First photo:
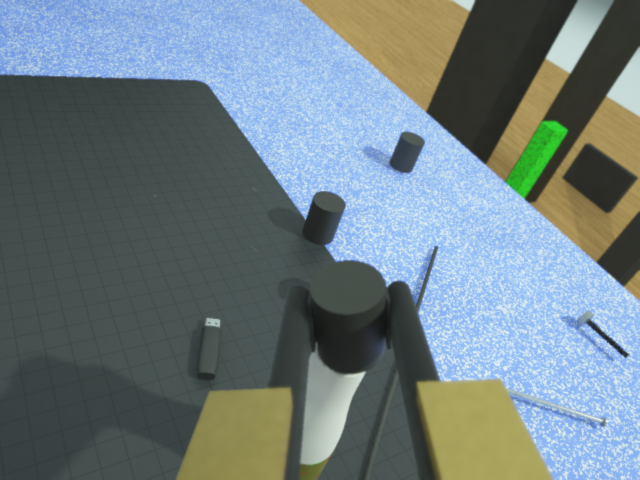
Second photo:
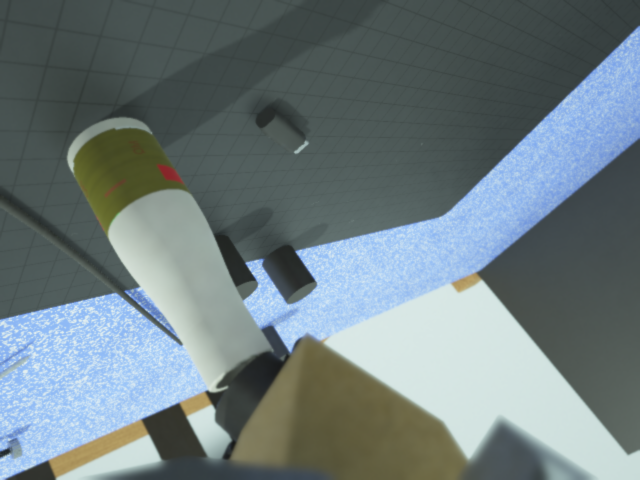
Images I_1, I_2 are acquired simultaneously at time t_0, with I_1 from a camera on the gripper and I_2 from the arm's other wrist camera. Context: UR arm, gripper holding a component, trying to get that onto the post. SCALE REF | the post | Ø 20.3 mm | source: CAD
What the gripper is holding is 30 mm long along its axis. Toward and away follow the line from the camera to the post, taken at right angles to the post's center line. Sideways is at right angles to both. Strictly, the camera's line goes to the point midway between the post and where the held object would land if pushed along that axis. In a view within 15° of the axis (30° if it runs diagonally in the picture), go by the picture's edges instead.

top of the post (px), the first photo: (343, 351)
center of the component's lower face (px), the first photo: (351, 346)
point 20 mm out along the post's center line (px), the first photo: (361, 315)
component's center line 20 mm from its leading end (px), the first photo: (348, 307)
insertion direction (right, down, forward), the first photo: [-0.27, 0.74, 0.62]
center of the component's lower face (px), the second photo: (245, 387)
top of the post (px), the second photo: (242, 371)
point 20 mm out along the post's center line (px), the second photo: (280, 435)
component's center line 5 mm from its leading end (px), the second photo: (258, 398)
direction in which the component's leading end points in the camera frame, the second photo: [-0.78, -0.51, 0.36]
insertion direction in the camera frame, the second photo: [-0.55, -0.77, 0.33]
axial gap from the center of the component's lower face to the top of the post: 4.0 mm
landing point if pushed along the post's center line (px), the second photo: (237, 374)
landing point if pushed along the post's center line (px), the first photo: (347, 353)
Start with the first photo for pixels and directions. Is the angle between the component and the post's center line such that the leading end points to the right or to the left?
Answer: right
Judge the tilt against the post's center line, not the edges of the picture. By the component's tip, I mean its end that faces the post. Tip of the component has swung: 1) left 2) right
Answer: 2
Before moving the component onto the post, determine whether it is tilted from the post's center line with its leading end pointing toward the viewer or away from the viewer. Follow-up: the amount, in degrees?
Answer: 9° away
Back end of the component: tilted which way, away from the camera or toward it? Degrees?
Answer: Toward the camera, 9°
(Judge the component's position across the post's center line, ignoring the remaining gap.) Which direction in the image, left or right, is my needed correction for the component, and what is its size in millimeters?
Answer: Left, 1.5 mm
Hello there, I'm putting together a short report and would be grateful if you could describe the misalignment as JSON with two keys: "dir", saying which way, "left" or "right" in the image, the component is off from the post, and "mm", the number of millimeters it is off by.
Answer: {"dir": "right", "mm": 1.5}
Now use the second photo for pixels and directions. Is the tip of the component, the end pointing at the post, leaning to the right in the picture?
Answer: No
